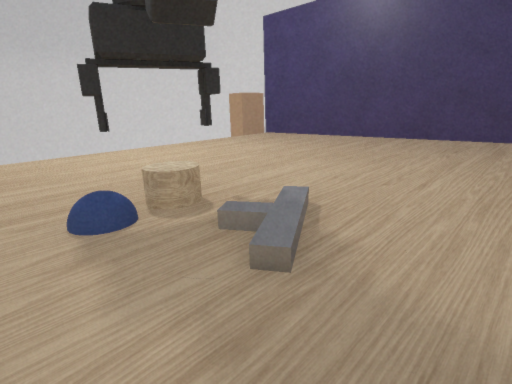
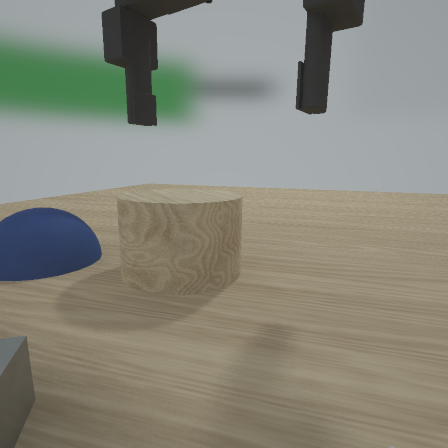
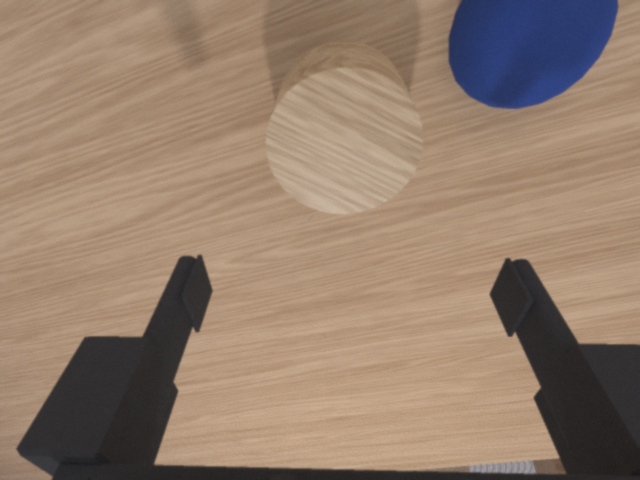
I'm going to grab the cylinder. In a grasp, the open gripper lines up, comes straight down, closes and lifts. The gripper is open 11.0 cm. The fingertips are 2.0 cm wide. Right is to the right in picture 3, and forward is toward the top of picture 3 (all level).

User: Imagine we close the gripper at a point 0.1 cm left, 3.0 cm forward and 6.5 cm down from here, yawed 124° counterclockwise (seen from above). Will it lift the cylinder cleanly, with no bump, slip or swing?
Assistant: Yes.
